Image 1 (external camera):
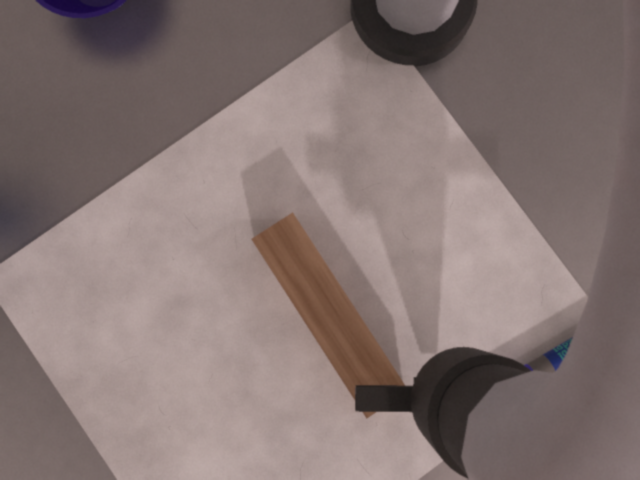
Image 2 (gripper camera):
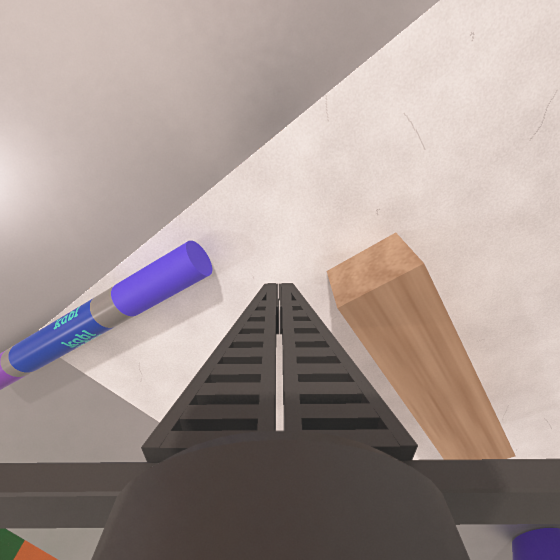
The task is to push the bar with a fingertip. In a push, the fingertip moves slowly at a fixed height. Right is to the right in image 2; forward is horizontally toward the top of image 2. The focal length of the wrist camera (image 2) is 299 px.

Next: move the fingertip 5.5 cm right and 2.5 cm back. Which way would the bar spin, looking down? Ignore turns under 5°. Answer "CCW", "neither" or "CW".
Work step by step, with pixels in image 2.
The push goes from (278, 297) to (401, 342).
In image 2, it goes mostly right.
The center of mass is at (429, 371).
The push's line passes above the center of mass.
Pushing right, above the center of mass, turns it clockwise.
Answer: CW

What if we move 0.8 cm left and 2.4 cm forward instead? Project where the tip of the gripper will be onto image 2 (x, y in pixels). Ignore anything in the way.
(258, 243)
